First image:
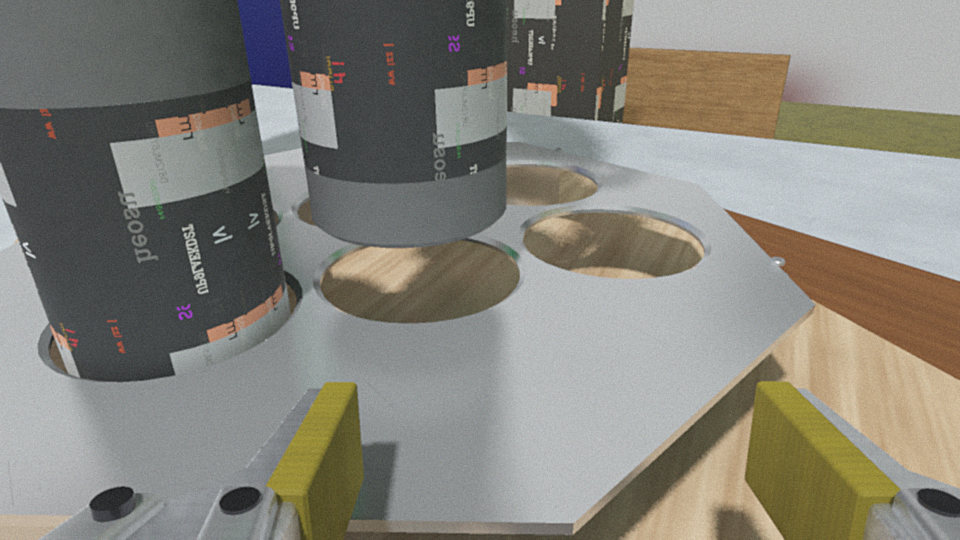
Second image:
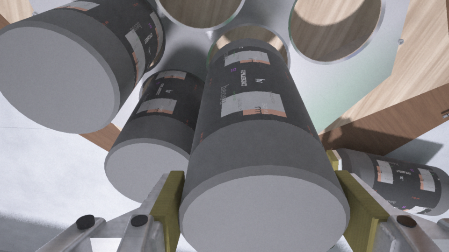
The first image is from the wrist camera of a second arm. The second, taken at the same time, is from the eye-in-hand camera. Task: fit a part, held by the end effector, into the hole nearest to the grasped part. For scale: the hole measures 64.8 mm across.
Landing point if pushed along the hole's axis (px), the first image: (414, 268)
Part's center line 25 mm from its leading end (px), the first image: (405, 132)
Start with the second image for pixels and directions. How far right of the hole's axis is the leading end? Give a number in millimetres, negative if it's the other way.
-2.2
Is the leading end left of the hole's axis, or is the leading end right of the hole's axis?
Left
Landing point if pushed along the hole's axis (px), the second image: (245, 67)
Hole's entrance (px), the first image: (421, 268)
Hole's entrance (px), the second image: (248, 67)
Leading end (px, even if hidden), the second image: (246, 77)
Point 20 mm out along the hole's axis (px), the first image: (417, 211)
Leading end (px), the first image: (410, 212)
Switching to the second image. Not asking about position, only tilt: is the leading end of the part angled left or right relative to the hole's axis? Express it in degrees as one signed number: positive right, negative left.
0.4
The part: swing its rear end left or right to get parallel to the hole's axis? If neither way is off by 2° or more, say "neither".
neither
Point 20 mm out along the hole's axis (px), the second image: (249, 77)
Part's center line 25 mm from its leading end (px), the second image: (248, 93)
